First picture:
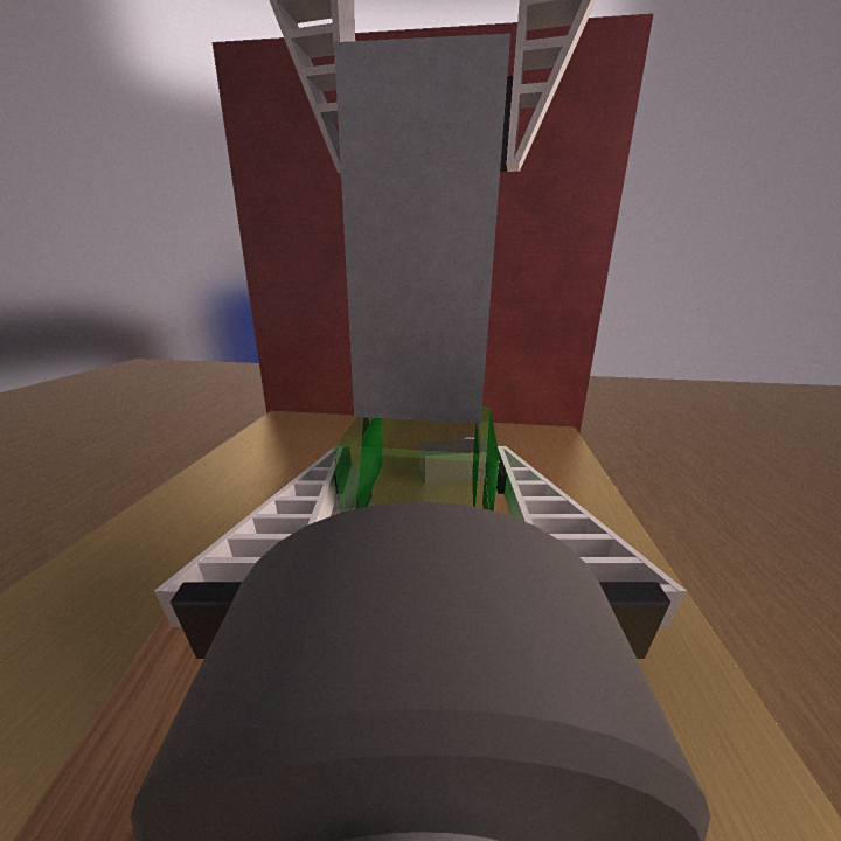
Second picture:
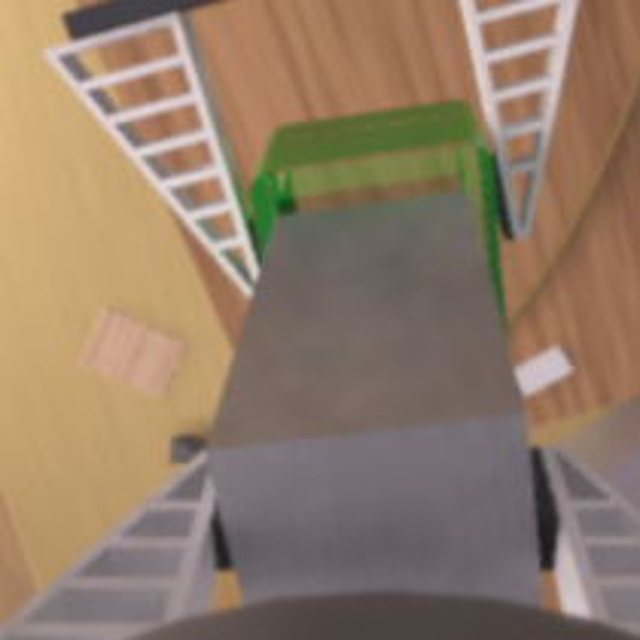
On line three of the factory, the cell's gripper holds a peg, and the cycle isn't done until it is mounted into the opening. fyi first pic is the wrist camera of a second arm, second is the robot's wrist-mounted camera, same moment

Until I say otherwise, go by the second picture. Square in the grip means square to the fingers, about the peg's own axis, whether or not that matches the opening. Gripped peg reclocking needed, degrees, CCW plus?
-8°
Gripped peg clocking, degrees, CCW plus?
+8°
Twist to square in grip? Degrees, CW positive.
+8°
